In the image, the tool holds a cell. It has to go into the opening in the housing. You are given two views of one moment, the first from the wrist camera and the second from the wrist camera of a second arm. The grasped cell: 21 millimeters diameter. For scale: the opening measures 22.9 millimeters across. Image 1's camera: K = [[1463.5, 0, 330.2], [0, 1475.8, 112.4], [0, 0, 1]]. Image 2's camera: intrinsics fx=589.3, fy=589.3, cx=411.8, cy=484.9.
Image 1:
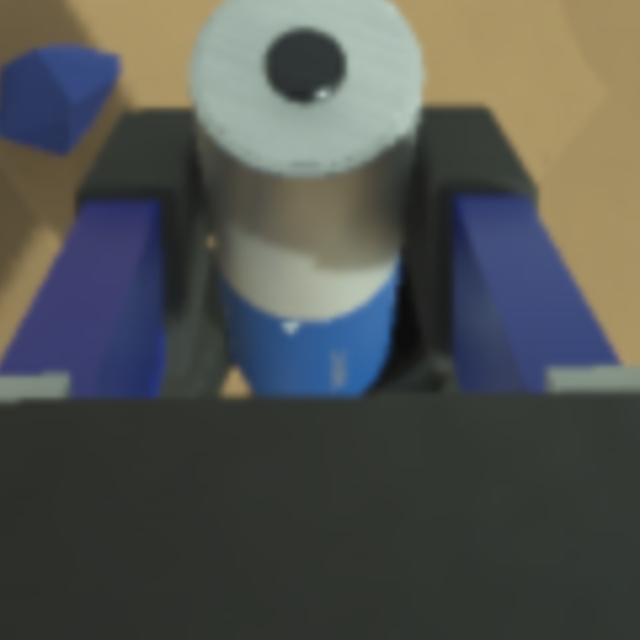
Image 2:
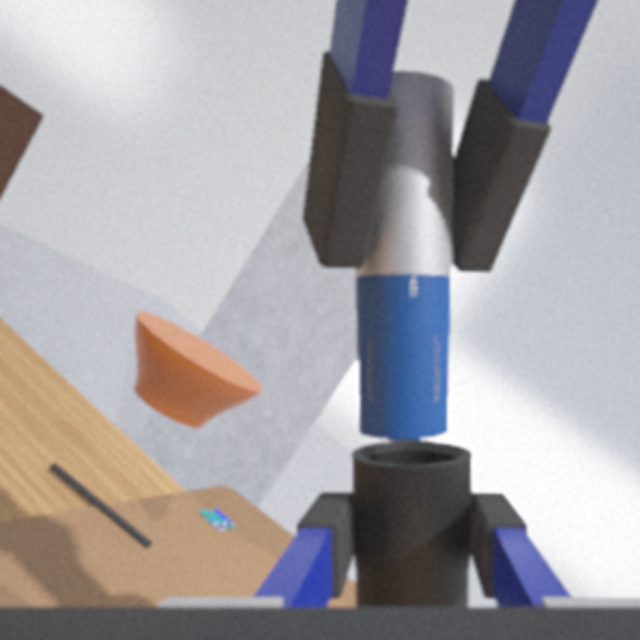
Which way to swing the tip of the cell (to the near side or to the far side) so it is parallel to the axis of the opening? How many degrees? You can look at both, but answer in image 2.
0 deg
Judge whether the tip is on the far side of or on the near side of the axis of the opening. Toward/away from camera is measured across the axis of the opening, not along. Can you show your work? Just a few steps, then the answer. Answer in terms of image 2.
Image 2: tip at [403, 432], opening at [412, 452]
Image 1: tip at [308, 334], opening at [348, 296]
Let g be the gap along the axis, d the offset away from image 2's camera, and s the offset to the right in image 2
s ≈ -2.0 mm
In image 2 it looks 4.6 mm out along the axis: 0.98 g + 0.22 d = 4.6
In image 1 it looks -5.2 mm out along the axis: 0.35 g + 0.88 d - 0.3 s = -5.2
Solving: g = 6.8 mm, d = -9.3 mm
So: near side
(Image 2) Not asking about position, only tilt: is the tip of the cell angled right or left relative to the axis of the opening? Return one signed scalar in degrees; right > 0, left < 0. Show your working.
Tip at [403, 432]
50 mm back along its center line: [402, 198]
If it were straight, that would be at [402, 198]
The difference has a component of 0.0 px left
At about 4.75 px/mm, that's 0.0 / 4.75 = 0.0 mm
Its back end leans asin(0.0 / 50) = 0° that way
So: 0
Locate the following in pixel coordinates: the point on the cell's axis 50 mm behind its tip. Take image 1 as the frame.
[306, 167]
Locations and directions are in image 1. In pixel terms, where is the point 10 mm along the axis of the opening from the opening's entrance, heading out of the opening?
[350, 269]
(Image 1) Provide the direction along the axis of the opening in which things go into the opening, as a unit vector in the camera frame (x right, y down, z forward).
[-0.01, 0.47, 0.88]
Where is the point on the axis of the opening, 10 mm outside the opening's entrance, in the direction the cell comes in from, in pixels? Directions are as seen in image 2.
[412, 412]
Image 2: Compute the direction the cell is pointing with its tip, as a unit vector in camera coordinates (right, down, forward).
[0.00, 0.96, 0.28]
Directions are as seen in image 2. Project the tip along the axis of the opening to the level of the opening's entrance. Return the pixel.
[404, 460]
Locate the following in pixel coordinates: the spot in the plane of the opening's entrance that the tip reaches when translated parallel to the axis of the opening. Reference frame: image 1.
[308, 351]
